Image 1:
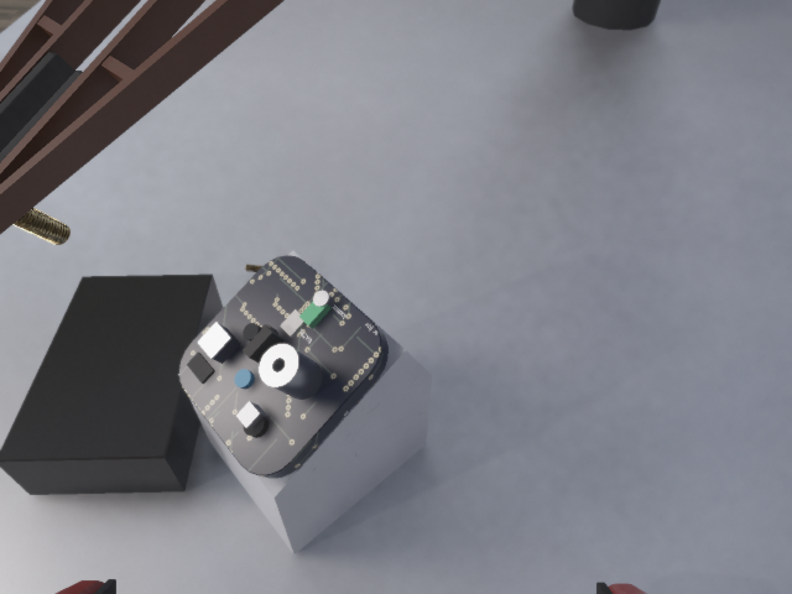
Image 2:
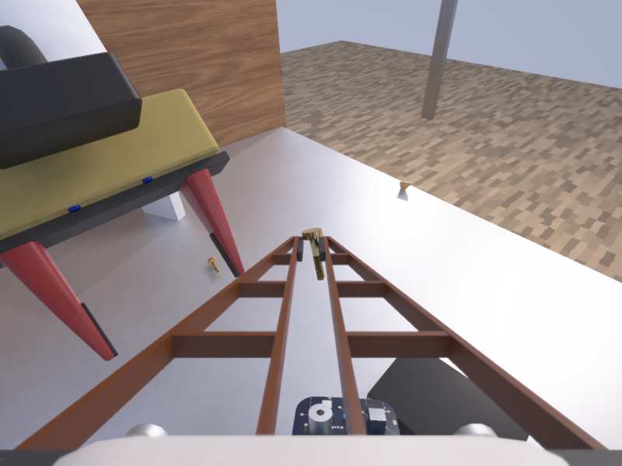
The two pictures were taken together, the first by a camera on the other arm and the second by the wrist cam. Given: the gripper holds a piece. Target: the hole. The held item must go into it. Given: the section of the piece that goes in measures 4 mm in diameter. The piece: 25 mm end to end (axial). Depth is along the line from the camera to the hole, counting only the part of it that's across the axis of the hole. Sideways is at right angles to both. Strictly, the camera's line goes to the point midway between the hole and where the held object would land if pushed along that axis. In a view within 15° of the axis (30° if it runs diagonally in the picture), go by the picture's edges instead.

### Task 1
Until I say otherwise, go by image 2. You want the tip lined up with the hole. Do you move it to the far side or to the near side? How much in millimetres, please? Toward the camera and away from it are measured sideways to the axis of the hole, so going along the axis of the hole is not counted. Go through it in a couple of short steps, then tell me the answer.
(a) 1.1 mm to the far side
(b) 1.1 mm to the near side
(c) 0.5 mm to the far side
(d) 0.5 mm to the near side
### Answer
Image 2: tip at (321, 279), hole at (320, 412)
Image 1: tip at (61, 234), hole at (278, 365)
Let g be the gap along the axis, d the offset away from image 2's camera, and s the offset to the right in image 2
s ≈ 0.0 mm
In image 2 it looks 57.0 mm out along the axis: 0.75 g + 0.66 d = 57.0
In image 1 it looks -1.1 mm across the axis (down is positive): 0.98 d - 0.21 s = -1.1
Solving: g = 77.0 mm, d = -1.1 mm
Answer: a
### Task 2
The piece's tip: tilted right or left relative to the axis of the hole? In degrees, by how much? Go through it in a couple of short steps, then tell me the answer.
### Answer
Tip at (321, 279)
20 mm back along its center line: (313, 239)
If it were straight, that would be at (321, 239)
The difference has a component of 8.3 px left
At about 2.12 px/mm, that's 8.3 / 2.12 = 3.9 mm
Its back end leans asin(3.9 / 20) = 11° that way, so its tip points right
Answer: Right, 11°
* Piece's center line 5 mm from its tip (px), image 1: (39, 224)
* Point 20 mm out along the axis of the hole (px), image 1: (239, 343)
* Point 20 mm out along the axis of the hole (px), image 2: (320, 380)
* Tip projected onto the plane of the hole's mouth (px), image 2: (320, 414)
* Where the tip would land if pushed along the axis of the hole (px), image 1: (281, 362)
